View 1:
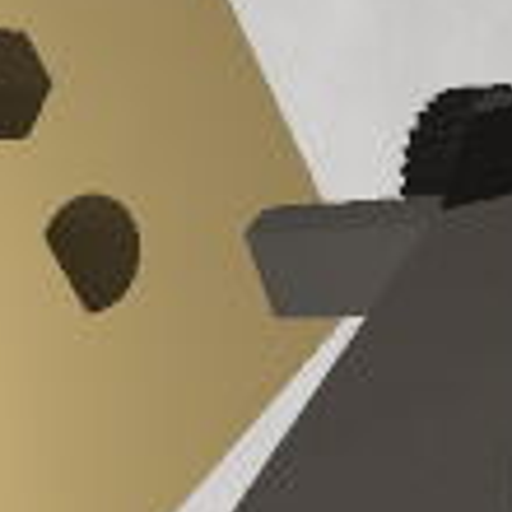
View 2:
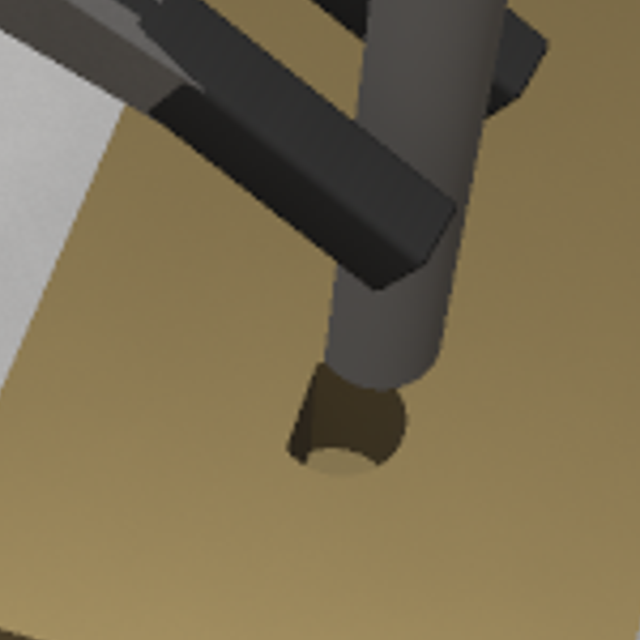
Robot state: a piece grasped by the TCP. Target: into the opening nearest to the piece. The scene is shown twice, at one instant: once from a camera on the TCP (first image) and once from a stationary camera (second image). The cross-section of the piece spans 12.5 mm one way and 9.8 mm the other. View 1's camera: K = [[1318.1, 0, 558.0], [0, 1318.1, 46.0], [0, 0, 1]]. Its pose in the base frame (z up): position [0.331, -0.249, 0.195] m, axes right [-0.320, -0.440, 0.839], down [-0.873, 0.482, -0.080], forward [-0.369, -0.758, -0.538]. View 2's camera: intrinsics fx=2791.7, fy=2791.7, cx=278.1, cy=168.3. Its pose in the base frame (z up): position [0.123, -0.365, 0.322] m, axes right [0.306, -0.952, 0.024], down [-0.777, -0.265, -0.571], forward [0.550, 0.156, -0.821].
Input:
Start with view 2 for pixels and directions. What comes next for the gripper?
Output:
Turn the piece 9° counterclockwise, as seen from its back end. Shift the piece 3.1 mm left and 4.9 mm to the far side. Then push it straight in.
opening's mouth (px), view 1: [92, 253]
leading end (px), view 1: [279, 261]
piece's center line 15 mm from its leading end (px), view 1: [382, 257]
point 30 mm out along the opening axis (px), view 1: [273, 254]
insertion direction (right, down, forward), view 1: [-0.84, 0.08, 0.54]
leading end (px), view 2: [378, 335]
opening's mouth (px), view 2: [340, 417]
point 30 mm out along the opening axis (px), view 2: [353, 265]
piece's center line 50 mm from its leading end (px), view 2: [428, 17]
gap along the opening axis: 25.3 mm
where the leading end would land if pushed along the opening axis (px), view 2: [366, 459]
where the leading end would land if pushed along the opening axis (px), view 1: [130, 260]
